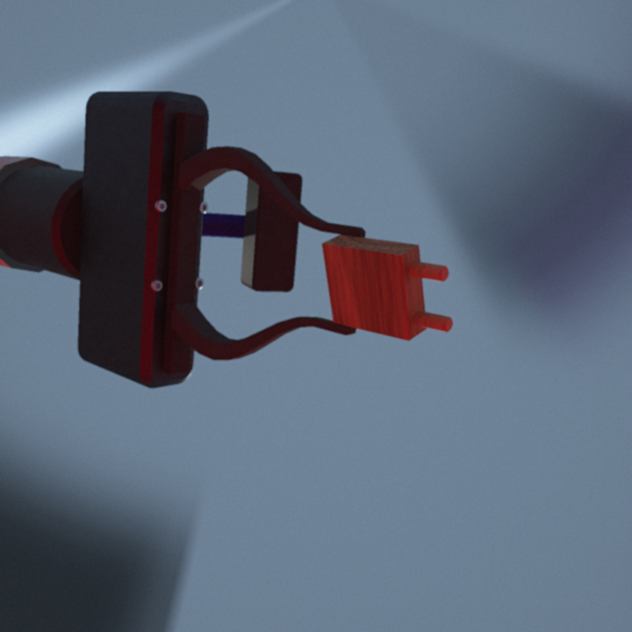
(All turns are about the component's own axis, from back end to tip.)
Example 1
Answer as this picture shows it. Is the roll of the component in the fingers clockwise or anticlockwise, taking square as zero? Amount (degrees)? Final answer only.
anticlockwise, 18°

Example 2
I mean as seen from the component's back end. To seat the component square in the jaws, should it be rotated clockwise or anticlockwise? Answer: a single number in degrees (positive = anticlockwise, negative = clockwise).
18
